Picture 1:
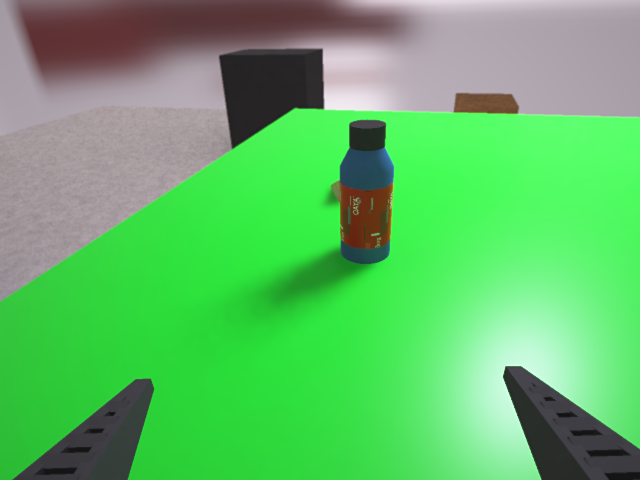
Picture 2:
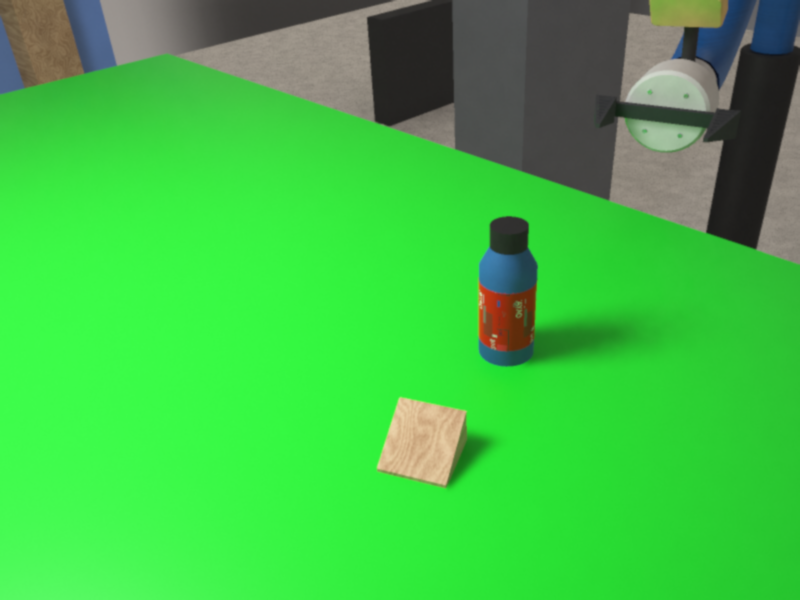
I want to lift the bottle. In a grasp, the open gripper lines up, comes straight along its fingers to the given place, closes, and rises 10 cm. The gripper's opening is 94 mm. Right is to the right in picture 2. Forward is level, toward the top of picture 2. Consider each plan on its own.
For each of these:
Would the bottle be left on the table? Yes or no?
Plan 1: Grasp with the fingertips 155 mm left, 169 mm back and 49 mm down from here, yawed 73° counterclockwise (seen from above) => Yes
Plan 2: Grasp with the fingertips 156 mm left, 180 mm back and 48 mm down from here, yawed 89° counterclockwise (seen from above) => No
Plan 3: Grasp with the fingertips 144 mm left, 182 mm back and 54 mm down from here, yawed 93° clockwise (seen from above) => No
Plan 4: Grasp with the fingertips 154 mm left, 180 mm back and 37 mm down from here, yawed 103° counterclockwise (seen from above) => No
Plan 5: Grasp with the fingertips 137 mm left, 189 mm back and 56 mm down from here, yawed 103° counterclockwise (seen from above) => No
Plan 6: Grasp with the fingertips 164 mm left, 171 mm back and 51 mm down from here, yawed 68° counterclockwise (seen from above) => Yes
